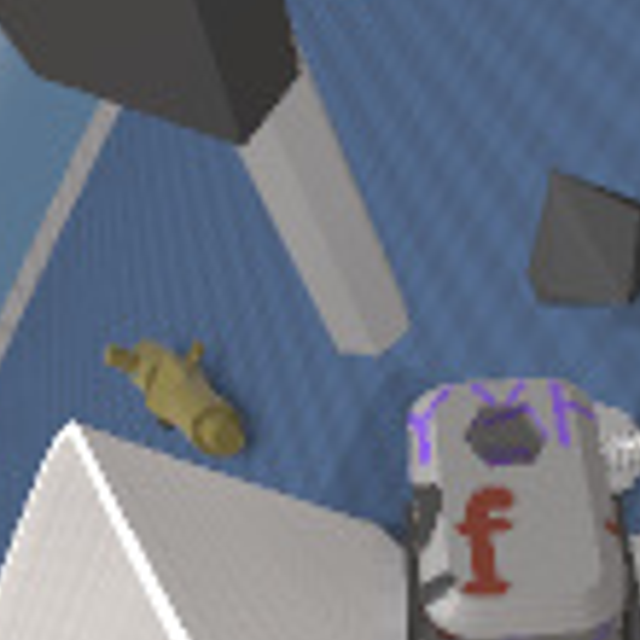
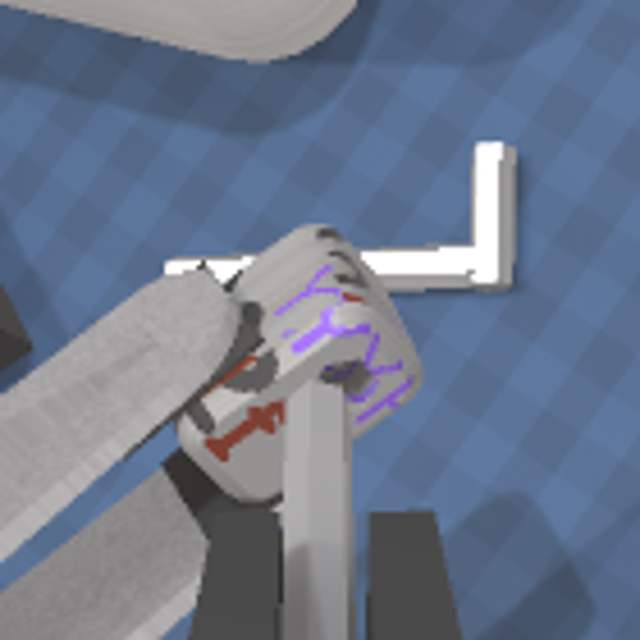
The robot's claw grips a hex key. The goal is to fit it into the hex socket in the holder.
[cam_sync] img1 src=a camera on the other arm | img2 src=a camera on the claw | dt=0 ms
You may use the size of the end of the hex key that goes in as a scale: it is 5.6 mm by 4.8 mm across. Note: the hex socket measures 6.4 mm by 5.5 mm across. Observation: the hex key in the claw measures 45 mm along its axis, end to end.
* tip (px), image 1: (371, 324)
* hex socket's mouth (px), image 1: (507, 434)
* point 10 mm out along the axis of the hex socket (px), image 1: (509, 341)
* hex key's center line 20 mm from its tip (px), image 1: (278, 120)
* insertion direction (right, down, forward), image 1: [0.00, 0.74, 0.67]
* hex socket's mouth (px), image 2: (344, 387)
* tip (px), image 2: (318, 405)
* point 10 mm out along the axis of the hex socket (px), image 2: (371, 449)
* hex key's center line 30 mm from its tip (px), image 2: (318, 604)
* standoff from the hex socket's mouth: 12.6 mm
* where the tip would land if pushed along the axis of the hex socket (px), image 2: (286, 326)
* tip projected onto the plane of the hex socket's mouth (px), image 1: (380, 444)

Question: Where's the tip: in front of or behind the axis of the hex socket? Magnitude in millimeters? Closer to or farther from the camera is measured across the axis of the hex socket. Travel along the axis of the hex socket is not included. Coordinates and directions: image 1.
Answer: in front, 0.6 mm

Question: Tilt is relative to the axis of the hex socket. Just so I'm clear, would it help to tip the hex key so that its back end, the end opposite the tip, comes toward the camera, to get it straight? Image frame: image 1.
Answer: No

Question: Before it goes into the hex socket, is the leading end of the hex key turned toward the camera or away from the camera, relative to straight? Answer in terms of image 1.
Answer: away

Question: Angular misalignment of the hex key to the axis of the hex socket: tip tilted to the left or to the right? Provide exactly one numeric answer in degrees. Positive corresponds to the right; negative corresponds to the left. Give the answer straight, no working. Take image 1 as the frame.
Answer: 11

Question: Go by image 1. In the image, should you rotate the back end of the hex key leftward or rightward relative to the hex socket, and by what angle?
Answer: Rightward, 11°

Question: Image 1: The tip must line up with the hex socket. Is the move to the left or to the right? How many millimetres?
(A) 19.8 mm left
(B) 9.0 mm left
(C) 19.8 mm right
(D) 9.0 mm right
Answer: D

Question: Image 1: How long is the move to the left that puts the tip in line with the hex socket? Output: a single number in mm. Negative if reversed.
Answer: -9.0

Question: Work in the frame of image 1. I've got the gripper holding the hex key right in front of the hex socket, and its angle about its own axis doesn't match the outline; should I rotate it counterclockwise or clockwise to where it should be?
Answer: Rotate it 22° counterclockwise.

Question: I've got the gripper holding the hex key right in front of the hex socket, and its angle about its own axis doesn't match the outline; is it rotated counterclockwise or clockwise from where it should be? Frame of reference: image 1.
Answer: It's rotated 22° clockwise from where it should be.

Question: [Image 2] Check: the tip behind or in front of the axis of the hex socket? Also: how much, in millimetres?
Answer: in front, 8.6 mm

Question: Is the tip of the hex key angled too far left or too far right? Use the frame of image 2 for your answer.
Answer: Too far right
